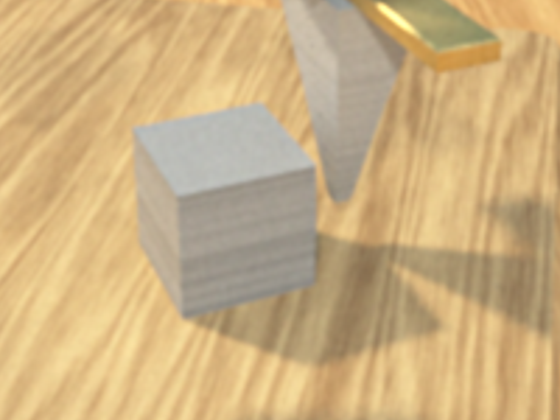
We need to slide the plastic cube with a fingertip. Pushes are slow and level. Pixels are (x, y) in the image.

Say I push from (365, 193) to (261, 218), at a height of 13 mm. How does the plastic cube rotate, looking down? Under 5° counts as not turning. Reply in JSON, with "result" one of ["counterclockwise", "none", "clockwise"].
{"result": "none"}
